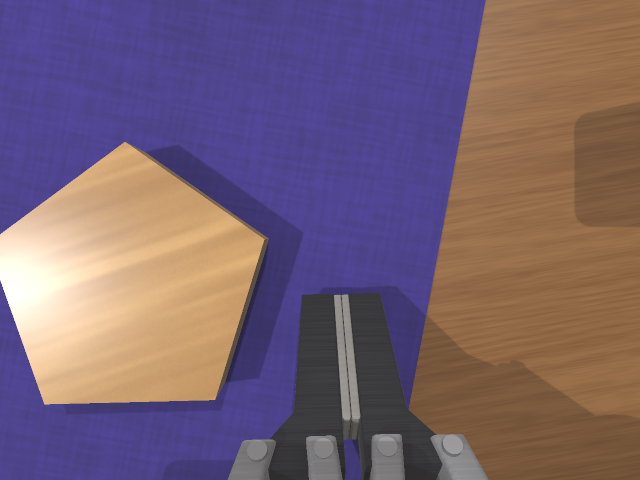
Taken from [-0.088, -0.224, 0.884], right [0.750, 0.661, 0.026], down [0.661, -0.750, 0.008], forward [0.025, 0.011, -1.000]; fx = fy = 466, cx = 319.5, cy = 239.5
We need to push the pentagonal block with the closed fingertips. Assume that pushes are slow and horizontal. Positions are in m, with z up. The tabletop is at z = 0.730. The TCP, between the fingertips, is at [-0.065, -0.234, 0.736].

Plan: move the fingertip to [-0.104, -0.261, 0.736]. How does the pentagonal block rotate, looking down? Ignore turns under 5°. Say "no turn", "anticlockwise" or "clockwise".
no turn

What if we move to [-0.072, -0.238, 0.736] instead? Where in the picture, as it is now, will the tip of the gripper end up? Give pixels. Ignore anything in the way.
[318, 302]
